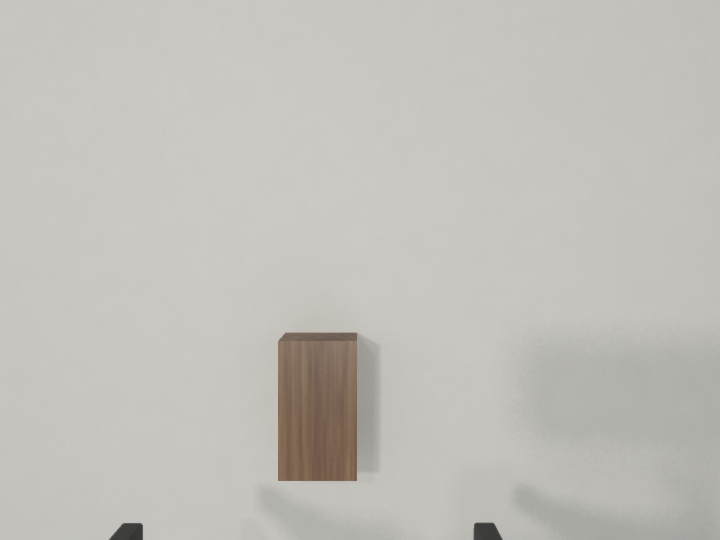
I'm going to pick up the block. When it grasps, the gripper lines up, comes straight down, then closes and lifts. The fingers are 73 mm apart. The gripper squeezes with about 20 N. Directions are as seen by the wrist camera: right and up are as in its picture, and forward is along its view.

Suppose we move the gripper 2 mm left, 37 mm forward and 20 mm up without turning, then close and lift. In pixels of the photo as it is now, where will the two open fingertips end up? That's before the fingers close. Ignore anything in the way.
[187, 404] and [437, 404]

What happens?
It's held firmly, and lifts cleanly.

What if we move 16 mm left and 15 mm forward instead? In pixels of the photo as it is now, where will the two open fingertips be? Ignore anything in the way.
[104, 507] and [397, 507]
